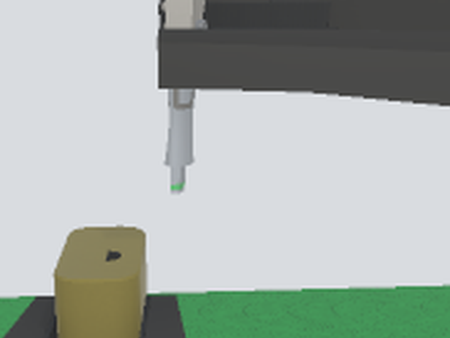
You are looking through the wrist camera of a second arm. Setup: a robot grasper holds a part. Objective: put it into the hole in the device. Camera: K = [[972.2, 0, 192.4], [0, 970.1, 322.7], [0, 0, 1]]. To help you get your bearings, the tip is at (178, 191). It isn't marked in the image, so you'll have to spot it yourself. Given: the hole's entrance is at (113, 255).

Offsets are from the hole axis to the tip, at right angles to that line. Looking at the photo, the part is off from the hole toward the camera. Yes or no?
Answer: No
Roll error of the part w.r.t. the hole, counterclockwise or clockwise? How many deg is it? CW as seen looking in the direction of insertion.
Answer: Unclear from this view: somewhere between 47° clockwise and 0°. A closer look or another angle would help.
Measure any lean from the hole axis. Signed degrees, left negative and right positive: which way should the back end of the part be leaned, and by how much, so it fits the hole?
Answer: -3°
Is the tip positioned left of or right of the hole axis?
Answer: Right
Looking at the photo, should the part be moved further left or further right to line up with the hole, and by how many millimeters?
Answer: Further left, 12.2 mm
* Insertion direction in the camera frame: [0.01, 0.93, 0.37]
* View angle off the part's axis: 75°
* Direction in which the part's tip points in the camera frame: [-0.04, 0.92, 0.38]
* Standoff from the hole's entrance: 3.0 mm
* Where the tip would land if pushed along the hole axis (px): (178, 205)
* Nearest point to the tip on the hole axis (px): (112, 239)
